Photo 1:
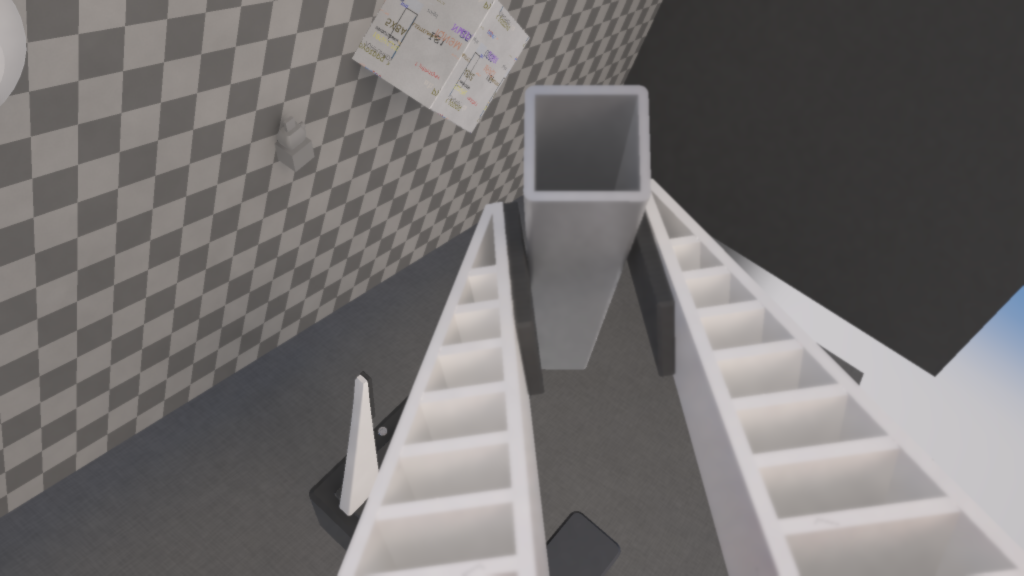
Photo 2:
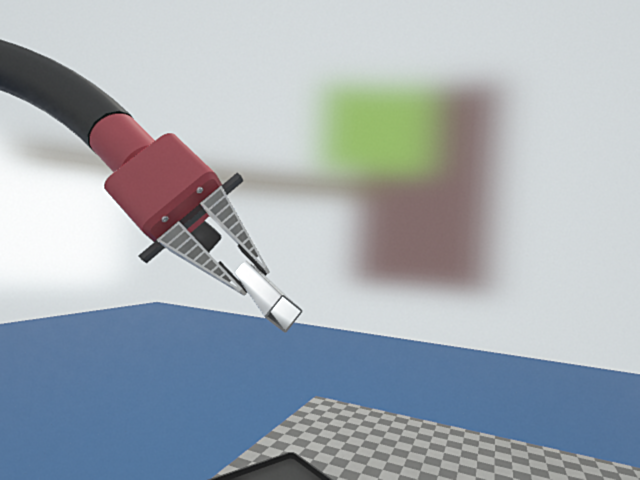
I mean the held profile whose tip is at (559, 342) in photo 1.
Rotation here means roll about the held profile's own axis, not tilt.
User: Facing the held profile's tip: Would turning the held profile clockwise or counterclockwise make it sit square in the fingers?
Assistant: clockwise
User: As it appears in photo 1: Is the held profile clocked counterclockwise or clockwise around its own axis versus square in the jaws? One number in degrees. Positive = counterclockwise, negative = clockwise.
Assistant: -8.6
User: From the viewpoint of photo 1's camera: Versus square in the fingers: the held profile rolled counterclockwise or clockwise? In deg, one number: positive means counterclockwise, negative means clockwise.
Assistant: -8.6
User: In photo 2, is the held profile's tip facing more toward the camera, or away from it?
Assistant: toward
